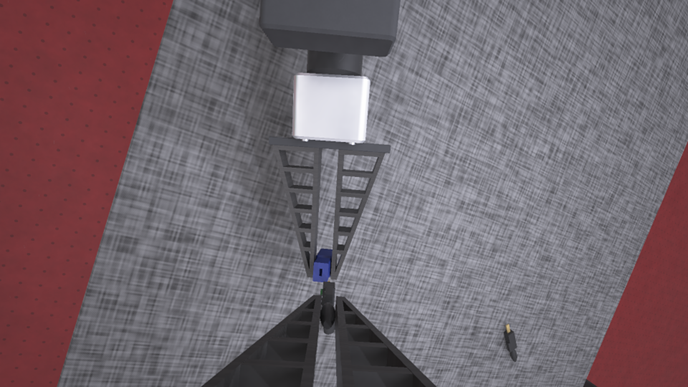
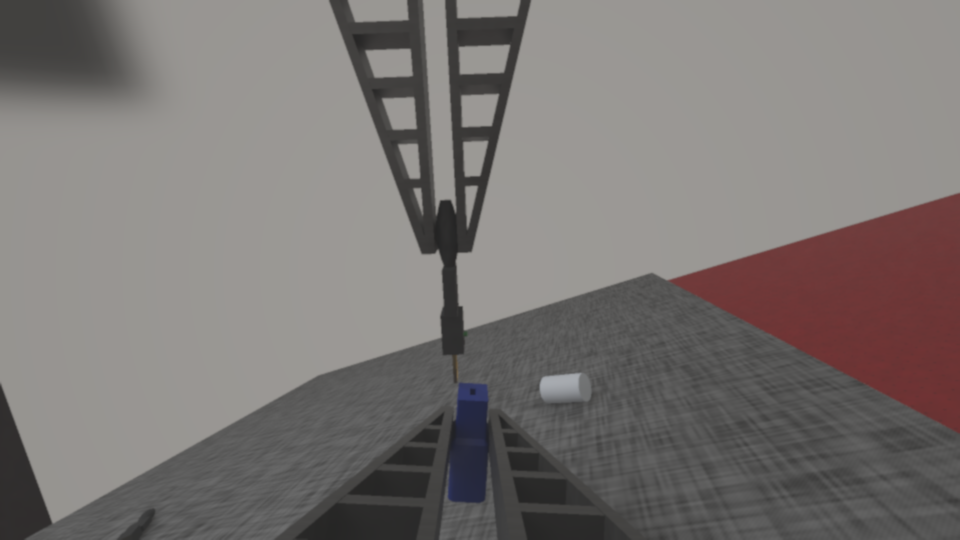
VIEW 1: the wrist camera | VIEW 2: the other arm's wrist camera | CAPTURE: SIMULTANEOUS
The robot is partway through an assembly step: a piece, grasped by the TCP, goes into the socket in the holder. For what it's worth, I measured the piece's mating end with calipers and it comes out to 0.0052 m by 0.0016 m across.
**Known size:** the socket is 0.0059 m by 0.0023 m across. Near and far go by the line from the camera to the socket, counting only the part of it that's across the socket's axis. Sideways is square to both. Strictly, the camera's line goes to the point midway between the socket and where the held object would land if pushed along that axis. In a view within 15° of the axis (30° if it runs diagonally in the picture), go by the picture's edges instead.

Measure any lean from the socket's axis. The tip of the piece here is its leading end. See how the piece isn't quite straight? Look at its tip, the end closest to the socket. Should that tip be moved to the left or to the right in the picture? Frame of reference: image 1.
Right
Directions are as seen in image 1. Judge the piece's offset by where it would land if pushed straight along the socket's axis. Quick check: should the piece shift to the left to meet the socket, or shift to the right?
It should shift to the left.
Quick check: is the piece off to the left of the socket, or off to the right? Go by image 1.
It's off to the right.
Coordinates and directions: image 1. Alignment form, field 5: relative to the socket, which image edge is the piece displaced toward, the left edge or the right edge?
Right edge
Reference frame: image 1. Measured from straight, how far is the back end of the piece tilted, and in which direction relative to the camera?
7°, toward the camera
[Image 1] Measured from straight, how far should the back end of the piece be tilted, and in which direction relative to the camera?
7°, away from the camera
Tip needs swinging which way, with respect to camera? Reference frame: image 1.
Toward the camera.
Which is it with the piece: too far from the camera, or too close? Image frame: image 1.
Too far from the camera, 6.2 mm.
